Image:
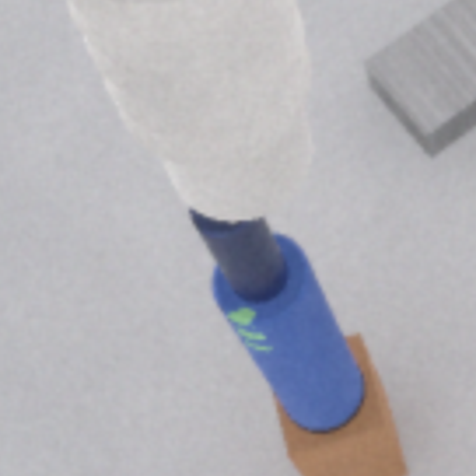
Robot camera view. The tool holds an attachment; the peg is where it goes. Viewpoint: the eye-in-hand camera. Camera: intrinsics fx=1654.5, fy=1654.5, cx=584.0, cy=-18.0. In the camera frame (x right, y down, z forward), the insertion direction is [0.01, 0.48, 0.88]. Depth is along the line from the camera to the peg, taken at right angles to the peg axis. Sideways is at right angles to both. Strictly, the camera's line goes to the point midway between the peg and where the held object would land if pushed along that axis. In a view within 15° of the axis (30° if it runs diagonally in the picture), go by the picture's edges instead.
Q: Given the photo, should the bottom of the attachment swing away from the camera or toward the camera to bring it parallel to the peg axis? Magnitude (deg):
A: Toward, 2 degrees
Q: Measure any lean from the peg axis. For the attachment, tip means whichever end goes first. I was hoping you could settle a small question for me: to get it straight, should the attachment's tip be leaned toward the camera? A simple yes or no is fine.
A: Yes
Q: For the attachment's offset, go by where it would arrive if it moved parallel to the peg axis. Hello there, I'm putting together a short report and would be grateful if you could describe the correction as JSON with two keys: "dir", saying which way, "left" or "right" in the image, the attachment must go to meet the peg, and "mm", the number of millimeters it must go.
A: {"dir": "left", "mm": 4.3}
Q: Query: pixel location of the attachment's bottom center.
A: [241, 155]
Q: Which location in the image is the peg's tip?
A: [221, 206]
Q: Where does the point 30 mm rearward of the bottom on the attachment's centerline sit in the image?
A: [195, 26]
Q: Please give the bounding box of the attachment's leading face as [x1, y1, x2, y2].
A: [169, 90, 312, 222]
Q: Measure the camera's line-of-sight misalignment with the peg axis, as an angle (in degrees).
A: 25 degrees
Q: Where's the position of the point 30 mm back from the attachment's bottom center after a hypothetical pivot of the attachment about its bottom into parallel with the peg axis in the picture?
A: [177, 24]
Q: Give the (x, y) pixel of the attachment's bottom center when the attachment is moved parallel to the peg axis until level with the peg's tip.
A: [257, 187]
